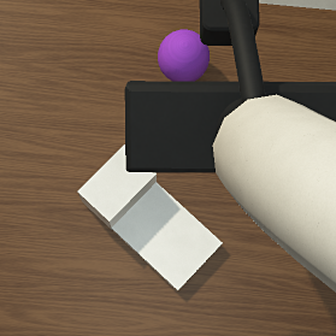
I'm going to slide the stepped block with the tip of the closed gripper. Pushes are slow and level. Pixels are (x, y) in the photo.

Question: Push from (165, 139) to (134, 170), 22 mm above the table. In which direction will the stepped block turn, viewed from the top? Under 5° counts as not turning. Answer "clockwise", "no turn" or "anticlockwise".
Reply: anticlockwise
